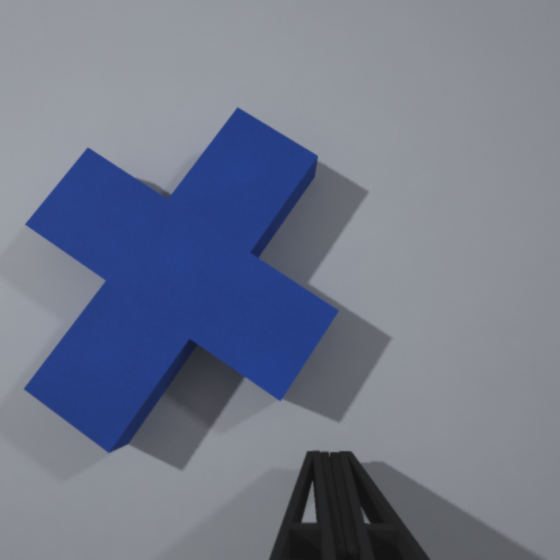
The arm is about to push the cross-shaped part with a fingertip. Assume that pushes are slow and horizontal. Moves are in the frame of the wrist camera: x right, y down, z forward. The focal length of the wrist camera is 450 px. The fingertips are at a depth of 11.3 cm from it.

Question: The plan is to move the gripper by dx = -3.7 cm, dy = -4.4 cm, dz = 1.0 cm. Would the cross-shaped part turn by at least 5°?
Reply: No.
